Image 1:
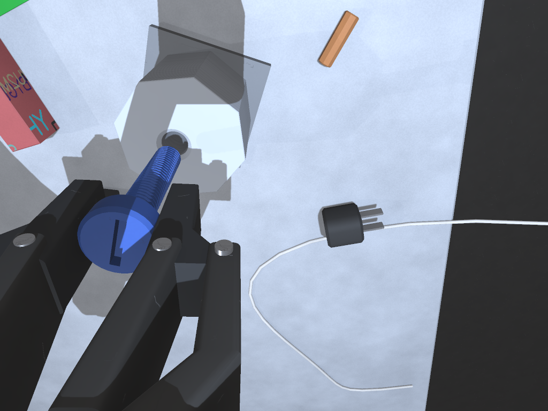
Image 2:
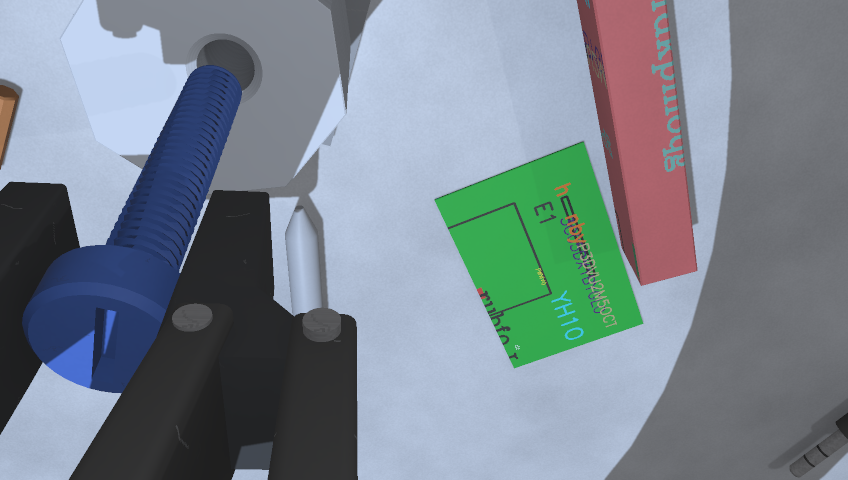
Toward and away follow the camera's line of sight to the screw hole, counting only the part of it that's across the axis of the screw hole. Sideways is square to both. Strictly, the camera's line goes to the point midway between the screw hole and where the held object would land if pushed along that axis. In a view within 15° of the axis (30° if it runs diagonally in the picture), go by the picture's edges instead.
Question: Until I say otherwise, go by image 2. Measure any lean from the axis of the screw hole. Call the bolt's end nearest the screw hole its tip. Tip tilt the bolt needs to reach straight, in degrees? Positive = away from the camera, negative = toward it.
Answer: +8.2°

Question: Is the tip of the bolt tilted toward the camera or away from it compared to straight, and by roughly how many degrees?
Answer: Toward the camera, 8.2°
